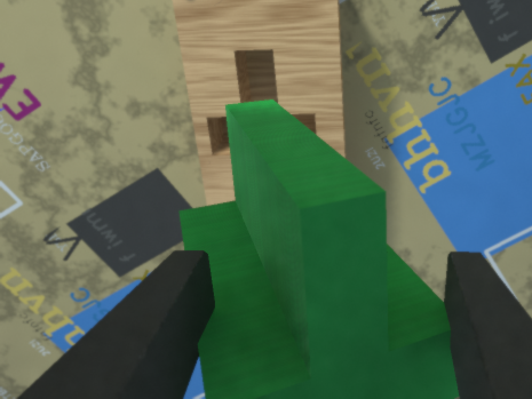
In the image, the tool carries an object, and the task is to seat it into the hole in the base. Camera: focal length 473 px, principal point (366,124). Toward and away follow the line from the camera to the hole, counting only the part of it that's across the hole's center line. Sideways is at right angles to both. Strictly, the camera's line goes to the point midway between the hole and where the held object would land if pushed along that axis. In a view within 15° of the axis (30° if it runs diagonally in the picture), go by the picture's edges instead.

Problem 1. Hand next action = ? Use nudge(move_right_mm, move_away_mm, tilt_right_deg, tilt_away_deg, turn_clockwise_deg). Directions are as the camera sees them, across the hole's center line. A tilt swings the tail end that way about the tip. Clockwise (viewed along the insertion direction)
nudge(-8.3, 5.2, -16, 16, -1)
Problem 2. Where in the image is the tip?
(256,175)
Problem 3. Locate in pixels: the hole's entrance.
(259,103)
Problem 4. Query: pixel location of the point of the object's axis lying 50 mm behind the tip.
(314,271)
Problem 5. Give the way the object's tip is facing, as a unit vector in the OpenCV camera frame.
[-0.40, -0.23, 0.88]
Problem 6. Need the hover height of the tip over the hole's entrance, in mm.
62.0 mm
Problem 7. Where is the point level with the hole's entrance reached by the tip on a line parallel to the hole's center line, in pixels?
(284,101)
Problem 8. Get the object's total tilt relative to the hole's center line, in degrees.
23°
